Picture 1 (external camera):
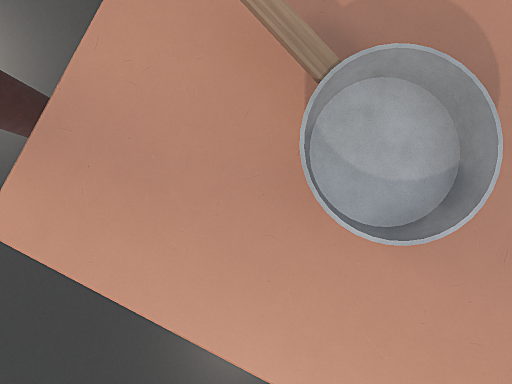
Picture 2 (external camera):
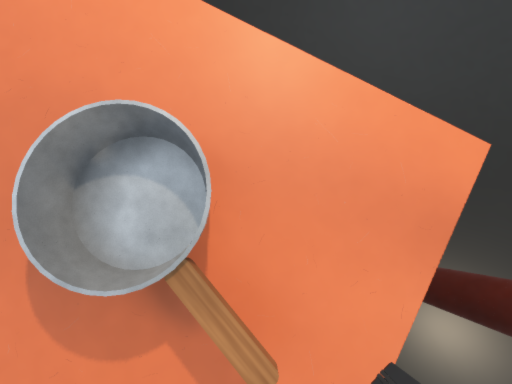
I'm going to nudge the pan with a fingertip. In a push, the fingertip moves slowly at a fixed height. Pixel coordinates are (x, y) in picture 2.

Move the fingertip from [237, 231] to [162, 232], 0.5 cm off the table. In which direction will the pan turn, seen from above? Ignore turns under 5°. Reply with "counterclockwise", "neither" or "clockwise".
clockwise
